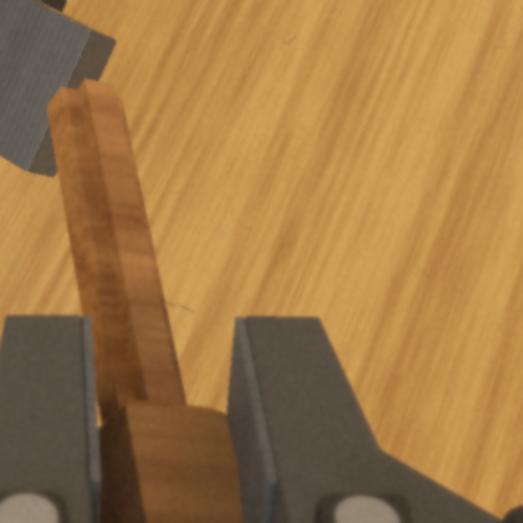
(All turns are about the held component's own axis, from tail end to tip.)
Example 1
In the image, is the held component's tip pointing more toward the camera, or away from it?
Away

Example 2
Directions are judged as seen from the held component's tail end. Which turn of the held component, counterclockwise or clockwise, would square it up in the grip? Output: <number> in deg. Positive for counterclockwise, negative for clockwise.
25

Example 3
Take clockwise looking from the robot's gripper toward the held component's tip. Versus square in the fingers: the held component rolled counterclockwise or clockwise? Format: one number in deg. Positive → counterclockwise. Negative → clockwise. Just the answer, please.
-25
